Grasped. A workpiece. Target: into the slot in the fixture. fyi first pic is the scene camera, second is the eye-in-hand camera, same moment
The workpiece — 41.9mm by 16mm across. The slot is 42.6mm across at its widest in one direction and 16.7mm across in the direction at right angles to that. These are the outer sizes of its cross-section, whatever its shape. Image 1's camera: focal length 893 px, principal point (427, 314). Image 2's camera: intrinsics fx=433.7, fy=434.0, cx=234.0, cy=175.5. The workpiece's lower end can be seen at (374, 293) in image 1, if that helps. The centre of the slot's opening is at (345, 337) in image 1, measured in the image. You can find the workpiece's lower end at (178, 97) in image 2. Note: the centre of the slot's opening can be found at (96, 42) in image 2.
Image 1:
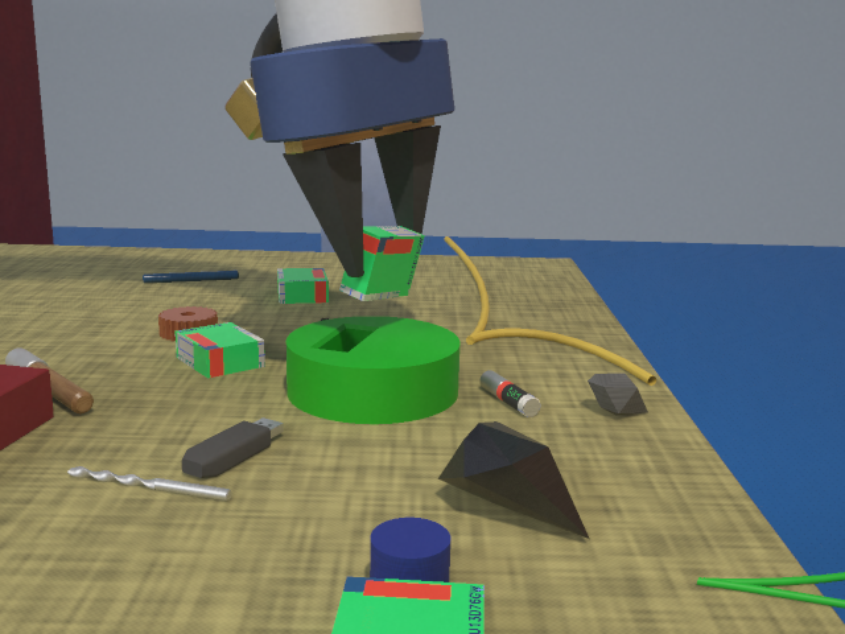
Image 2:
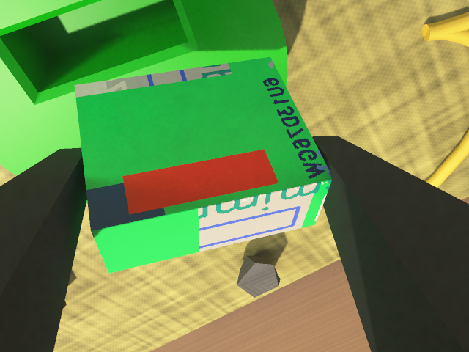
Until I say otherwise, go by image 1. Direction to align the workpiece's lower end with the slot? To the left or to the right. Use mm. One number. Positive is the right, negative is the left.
-15
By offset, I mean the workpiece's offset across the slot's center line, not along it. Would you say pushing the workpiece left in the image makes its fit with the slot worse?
No
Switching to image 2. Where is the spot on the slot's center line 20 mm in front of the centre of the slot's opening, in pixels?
(89, 83)
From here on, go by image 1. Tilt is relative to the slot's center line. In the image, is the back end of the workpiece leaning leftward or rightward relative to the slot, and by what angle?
Rightward, 14°
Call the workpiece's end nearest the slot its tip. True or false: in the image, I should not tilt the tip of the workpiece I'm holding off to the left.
True
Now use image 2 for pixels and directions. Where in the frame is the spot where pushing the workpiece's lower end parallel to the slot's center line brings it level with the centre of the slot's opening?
(173, 55)
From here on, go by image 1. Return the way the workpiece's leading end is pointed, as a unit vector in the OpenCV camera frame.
[-0.27, 0.93, 0.26]
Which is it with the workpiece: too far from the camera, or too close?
Too far from the camera, 12 mm.
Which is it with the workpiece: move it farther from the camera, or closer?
Move it closer to the camera, 12 mm.
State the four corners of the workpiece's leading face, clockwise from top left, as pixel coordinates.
(339, 290), (385, 285), (408, 295), (363, 301)
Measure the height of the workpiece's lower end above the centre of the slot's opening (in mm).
21 mm
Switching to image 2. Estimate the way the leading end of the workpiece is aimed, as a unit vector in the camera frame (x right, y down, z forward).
[-0.28, -0.78, 0.56]
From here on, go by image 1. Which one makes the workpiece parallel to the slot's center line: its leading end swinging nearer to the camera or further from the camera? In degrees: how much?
Nearer, 1°
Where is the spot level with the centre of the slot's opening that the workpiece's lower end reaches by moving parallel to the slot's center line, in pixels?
(374, 330)
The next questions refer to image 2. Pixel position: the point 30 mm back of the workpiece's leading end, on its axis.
(212, 206)
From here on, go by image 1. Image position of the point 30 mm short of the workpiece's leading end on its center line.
(389, 239)
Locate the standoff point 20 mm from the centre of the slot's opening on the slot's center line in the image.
(345, 300)
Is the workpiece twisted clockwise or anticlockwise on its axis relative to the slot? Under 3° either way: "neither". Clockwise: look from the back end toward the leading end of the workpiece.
Clockwise
